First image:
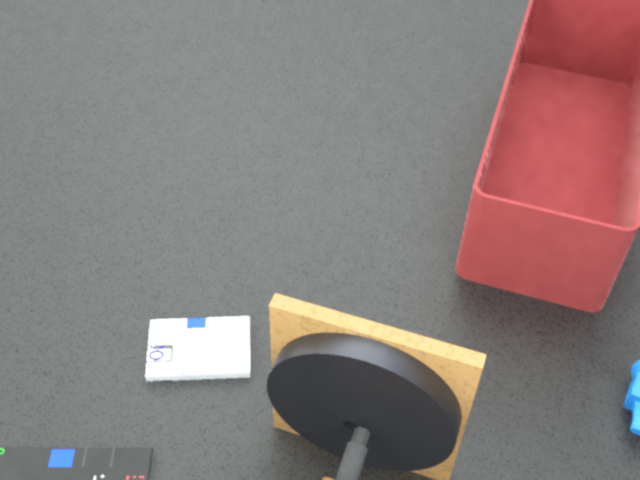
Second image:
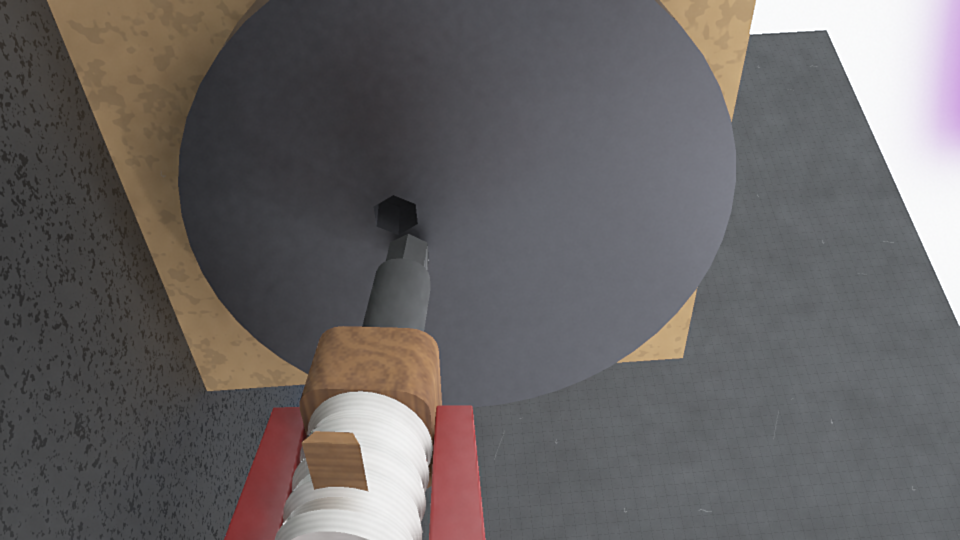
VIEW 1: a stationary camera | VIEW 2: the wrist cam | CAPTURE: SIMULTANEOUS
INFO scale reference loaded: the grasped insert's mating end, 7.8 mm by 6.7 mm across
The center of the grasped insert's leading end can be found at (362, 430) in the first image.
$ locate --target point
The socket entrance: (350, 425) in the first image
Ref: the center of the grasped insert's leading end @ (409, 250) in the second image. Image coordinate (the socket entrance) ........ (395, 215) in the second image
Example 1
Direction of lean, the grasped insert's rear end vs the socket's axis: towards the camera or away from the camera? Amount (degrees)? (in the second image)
Away, 1°
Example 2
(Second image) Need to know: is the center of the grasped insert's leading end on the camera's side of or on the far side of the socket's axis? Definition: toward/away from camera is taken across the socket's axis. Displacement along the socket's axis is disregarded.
Far side
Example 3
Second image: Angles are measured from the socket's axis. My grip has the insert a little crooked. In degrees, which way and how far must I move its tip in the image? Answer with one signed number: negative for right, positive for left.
6°
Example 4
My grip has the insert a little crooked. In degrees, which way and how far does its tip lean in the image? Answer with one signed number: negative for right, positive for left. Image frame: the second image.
-6°
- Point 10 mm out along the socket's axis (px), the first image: (344, 442)
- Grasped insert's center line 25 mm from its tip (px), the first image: (347, 476)
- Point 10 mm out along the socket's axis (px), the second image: (394, 249)
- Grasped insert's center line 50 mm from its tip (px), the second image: (360, 492)
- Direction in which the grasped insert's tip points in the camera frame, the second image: [0.05, -0.63, 0.78]
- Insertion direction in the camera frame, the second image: [-0.06, -0.62, 0.78]
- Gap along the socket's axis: 1.3 mm
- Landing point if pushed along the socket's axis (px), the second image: (410, 246)
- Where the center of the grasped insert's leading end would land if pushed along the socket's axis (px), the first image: (363, 428)
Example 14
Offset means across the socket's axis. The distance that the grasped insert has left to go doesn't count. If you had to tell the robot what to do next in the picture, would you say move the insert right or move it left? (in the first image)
I'd say move it left.
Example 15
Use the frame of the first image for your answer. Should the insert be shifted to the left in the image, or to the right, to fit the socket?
It should be shifted to the left.
